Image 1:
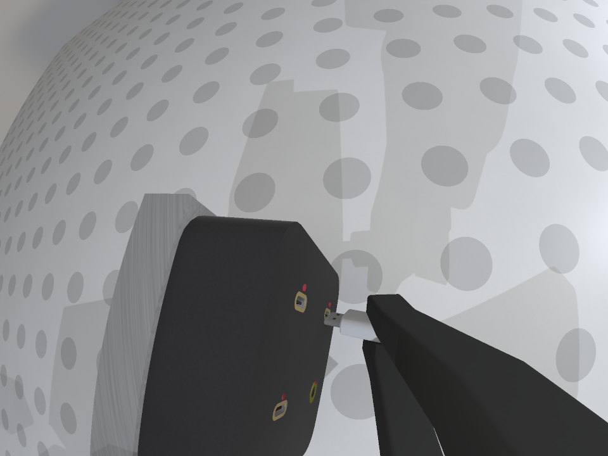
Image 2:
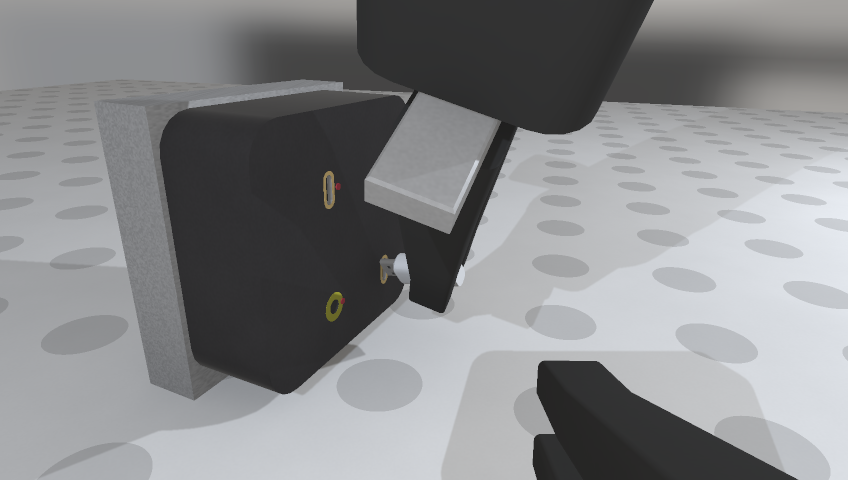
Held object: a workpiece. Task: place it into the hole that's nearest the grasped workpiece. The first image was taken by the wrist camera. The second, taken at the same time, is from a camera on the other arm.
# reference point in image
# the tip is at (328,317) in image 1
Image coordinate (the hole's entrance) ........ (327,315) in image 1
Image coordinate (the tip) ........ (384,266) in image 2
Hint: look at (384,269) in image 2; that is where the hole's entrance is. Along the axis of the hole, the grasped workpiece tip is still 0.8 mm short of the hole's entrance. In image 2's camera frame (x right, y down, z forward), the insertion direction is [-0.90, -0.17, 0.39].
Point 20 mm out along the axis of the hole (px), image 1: (378,321)
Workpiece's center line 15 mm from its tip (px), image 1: (365,325)
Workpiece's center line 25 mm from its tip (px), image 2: (447,271)
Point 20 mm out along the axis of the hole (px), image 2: (435,280)
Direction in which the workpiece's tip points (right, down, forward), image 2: [-0.86, -0.04, 0.50]
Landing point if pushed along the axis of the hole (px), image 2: (382,266)
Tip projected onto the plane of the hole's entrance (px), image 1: (326,317)
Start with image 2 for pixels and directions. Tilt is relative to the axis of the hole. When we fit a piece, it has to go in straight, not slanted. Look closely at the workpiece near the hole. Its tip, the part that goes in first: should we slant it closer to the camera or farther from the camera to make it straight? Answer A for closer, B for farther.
A
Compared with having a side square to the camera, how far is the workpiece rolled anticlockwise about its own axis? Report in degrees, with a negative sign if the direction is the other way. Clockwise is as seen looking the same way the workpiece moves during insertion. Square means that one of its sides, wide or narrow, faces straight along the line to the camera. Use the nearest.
-34.7
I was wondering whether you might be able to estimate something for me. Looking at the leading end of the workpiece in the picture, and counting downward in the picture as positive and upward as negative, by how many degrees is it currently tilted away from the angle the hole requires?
+6.4°
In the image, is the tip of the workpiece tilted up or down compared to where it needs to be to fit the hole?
down
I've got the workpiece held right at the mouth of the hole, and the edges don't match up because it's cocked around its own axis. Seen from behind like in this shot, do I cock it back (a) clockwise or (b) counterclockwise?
a
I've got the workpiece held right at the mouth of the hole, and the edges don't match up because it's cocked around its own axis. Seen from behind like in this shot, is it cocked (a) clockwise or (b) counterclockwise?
b
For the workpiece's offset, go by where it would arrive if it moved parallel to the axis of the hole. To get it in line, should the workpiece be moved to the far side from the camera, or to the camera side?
To the far side from the camera, 1.7 mm.
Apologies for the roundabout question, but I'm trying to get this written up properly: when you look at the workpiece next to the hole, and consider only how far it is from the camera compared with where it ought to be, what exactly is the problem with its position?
It's too close to the camera
